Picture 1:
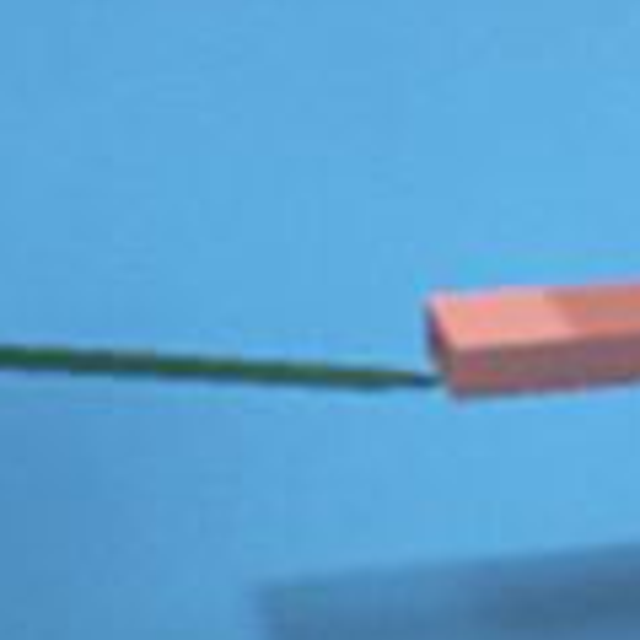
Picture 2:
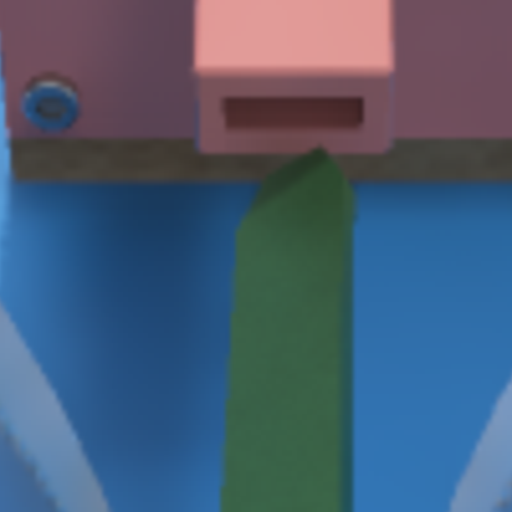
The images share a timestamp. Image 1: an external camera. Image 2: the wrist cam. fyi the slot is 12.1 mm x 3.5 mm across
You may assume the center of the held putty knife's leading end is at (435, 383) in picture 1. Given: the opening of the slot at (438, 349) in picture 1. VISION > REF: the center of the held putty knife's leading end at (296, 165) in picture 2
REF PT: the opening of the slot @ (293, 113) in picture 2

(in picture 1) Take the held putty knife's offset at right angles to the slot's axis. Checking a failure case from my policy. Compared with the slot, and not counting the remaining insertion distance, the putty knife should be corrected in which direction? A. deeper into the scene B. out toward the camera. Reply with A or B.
B

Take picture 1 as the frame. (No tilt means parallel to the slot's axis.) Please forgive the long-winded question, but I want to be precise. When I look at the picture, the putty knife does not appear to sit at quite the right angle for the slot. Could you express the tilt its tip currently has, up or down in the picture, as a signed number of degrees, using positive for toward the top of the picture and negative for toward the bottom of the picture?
-8°

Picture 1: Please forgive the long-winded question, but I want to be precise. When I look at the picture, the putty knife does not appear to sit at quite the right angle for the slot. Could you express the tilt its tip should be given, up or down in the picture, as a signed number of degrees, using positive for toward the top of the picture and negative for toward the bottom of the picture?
+8°

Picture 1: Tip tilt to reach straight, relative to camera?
3° toward the camera.

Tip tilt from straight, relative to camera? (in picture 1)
3° away from the camera.

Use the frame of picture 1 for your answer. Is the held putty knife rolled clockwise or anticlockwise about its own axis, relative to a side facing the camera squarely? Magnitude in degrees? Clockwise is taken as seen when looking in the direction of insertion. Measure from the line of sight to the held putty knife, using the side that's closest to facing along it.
Unclear from this view: probably between 12° clockwise and 20° anticlockwise. A closer look or another angle would help.

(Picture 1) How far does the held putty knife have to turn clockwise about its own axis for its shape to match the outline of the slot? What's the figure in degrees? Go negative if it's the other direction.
31
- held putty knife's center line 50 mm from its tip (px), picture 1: (63, 361)
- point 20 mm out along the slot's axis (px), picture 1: (292, 362)
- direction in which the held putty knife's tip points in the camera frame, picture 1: [0.92, 0.06, 0.39]
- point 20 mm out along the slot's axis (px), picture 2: (292, 266)
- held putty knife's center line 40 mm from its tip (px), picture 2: (288, 423)
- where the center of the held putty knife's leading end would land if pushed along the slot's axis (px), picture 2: (296, 162)
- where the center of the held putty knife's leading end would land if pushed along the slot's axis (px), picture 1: (438, 383)

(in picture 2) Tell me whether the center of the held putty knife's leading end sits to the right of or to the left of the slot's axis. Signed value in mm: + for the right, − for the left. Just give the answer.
0.3
